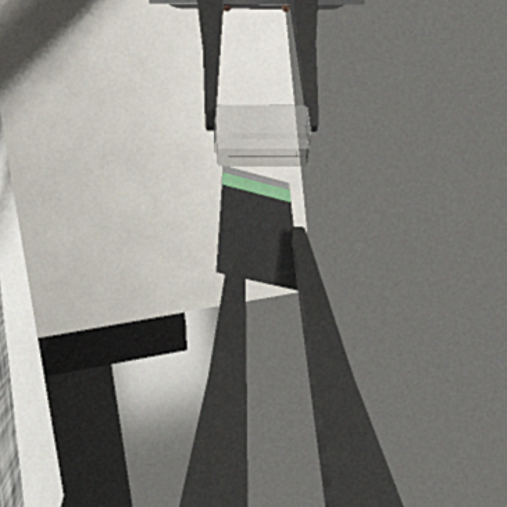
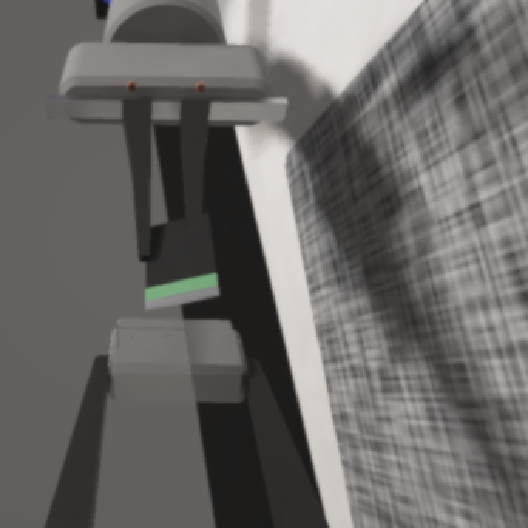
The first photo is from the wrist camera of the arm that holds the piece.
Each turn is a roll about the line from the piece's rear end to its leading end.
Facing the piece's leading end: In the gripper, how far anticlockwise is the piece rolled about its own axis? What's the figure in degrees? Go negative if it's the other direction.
19
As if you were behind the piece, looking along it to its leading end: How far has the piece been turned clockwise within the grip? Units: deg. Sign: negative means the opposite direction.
19
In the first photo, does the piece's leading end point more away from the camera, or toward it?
Away
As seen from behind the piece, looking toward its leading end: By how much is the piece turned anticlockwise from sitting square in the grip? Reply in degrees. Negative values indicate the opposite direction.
-19
